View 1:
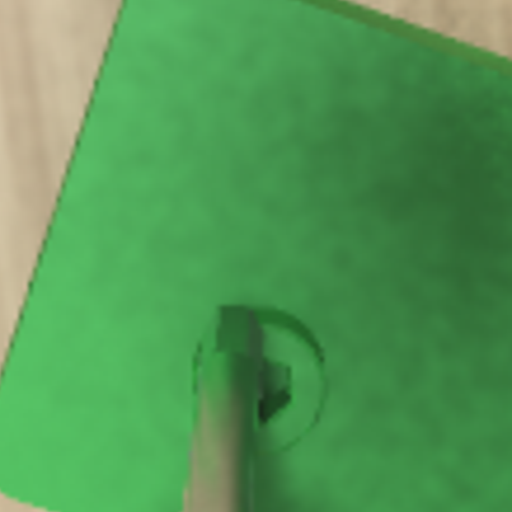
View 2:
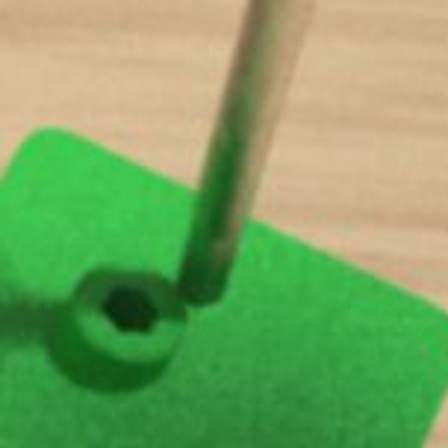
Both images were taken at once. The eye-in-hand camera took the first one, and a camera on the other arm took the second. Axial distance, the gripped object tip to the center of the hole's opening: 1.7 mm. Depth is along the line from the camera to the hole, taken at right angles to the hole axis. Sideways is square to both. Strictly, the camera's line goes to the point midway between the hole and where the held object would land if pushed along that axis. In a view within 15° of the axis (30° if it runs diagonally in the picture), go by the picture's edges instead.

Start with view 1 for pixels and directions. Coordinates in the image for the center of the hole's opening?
(259, 391)
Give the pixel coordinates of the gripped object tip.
(234, 330)
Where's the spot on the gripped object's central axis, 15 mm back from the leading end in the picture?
(226, 407)
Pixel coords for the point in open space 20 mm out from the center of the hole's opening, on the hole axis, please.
(265, 464)
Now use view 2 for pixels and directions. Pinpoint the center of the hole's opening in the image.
(131, 308)
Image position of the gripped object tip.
(197, 289)
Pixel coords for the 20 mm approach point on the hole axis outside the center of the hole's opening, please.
(200, 175)
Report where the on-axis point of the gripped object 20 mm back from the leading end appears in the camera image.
(240, 139)
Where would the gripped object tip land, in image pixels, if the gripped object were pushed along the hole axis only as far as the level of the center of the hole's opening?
(192, 299)
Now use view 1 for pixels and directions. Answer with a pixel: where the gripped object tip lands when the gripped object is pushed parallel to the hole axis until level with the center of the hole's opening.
(233, 324)
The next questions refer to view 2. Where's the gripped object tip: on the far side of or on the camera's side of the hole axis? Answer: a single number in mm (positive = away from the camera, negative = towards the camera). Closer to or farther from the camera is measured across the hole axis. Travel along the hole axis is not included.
3.7
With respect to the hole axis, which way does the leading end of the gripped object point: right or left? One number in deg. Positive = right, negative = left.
7.9
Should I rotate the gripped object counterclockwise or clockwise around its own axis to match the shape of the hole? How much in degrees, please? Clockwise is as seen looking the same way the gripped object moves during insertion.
17.6° clockwise
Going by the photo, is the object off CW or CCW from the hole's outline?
It's off 17.6° CCW.
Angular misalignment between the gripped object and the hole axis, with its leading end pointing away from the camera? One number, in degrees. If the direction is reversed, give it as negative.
-0.1
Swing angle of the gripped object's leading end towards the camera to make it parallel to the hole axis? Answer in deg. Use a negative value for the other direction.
-0.1
